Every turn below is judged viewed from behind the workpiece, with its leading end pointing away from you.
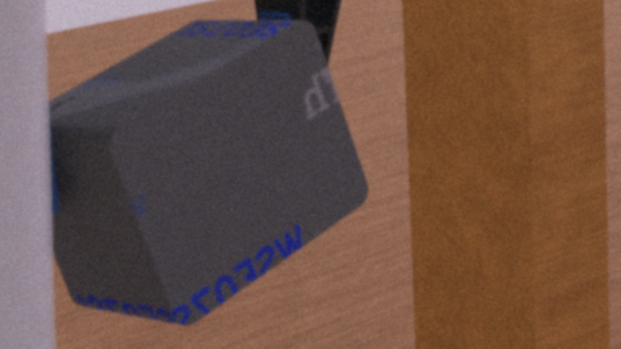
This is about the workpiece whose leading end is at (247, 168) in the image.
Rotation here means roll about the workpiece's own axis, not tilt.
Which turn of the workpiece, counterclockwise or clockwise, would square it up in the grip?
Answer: counterclockwise
